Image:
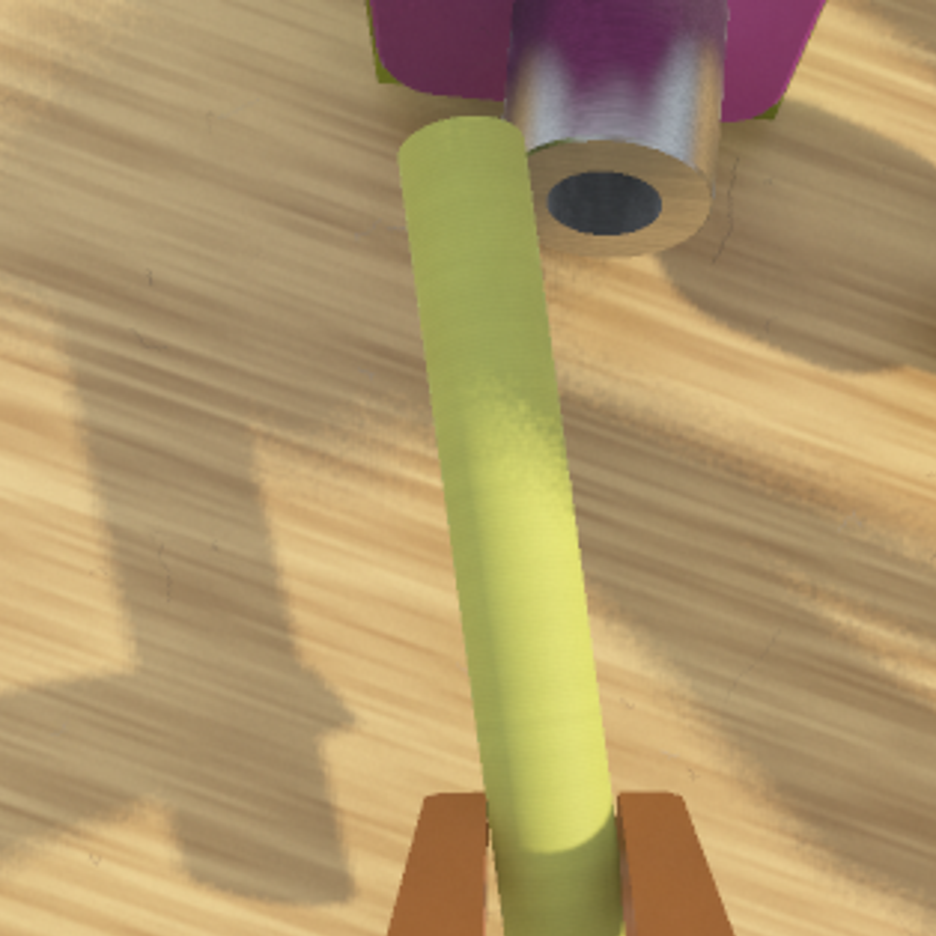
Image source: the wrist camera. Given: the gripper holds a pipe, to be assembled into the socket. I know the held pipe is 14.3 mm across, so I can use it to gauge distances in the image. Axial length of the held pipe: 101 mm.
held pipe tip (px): (461, 152)
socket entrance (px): (603, 205)
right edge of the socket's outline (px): (661, 210)
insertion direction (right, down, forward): [0.08, -0.99, 0.06]
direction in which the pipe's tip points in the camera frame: [-0.13, -0.99, -0.03]
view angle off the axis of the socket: 60 degrees
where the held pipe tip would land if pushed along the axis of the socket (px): (464, 122)
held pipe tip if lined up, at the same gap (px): (601, 231)
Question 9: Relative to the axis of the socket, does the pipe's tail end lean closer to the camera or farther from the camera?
farther
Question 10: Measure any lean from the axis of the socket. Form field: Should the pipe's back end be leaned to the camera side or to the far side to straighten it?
The back end should be leaned 5° to the camera side.
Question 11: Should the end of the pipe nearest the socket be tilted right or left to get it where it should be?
right
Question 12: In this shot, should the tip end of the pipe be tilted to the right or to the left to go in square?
It should be tilted to the right.
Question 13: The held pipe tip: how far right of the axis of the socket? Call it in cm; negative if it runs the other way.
-1.73
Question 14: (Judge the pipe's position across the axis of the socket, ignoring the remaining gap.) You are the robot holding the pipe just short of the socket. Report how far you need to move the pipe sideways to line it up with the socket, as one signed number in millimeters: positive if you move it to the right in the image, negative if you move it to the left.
+17.3 mm
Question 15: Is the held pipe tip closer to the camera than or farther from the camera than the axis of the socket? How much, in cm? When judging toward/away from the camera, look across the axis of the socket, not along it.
closer, 1.39 cm
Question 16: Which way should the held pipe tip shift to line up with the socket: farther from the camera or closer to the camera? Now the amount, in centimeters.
farther, 1.39 cm
